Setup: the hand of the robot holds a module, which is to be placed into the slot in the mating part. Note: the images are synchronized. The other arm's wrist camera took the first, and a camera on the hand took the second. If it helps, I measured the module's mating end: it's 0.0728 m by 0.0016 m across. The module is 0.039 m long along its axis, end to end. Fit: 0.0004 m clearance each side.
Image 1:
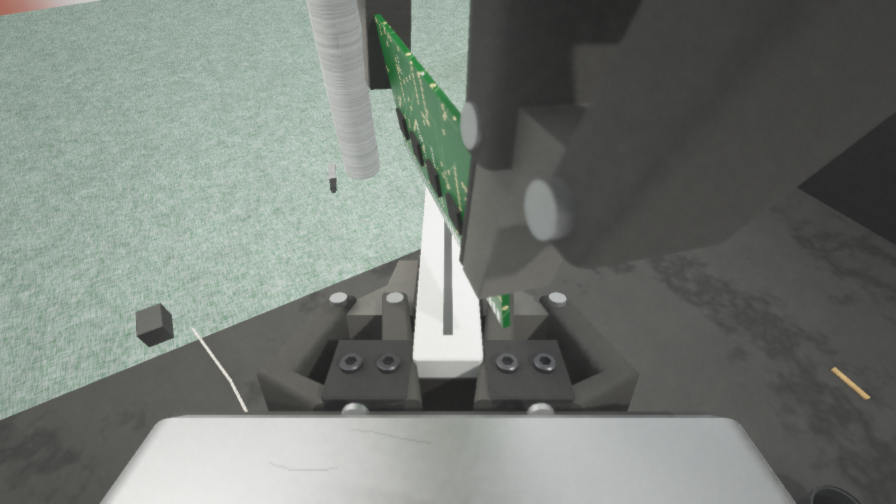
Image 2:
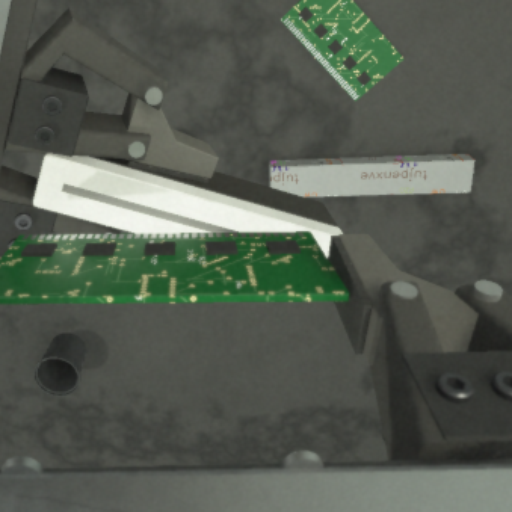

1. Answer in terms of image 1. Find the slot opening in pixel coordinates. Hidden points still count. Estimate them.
(447, 235)
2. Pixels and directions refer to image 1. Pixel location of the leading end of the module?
(446, 217)
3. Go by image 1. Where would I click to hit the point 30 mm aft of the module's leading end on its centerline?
(426, 109)
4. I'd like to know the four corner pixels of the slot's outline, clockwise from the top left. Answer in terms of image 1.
(444, 174), (451, 174), (453, 332), (442, 332)
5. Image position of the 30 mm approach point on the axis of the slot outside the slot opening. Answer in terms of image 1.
(447, 140)
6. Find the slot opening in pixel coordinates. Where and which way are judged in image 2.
(194, 223)
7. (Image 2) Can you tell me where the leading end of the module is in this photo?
(163, 235)
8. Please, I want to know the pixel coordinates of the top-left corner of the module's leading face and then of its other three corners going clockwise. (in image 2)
(25, 234), (304, 231), (304, 237), (26, 240)
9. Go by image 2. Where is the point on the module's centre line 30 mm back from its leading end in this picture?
(159, 281)
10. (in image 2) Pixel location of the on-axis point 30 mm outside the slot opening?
(205, 281)
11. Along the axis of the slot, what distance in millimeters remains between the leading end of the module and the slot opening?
13 mm
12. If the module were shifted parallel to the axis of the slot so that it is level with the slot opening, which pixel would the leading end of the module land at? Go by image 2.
(162, 212)
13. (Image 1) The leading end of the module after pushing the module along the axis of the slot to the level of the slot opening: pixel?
(446, 256)
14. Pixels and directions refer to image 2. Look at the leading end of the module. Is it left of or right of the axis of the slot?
Left
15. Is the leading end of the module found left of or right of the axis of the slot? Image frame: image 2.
Left
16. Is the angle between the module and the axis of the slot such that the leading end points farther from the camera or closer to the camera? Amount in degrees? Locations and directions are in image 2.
Farther, 10 deg
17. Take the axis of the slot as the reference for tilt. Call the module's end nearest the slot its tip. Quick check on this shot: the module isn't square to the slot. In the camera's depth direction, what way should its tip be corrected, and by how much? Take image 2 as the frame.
Toward the camera, 10°
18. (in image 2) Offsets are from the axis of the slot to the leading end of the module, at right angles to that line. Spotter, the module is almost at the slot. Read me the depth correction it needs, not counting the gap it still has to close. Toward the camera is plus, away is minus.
-4 mm
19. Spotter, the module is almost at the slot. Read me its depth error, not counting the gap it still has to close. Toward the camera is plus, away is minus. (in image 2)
+4 mm
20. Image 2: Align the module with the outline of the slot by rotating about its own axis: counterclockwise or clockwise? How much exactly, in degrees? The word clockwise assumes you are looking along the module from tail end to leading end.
Clockwise, 19 deg
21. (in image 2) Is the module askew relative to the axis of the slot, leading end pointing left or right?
Right
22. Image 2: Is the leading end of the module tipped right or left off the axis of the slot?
Right
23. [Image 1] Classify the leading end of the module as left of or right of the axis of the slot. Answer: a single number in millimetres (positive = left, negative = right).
1
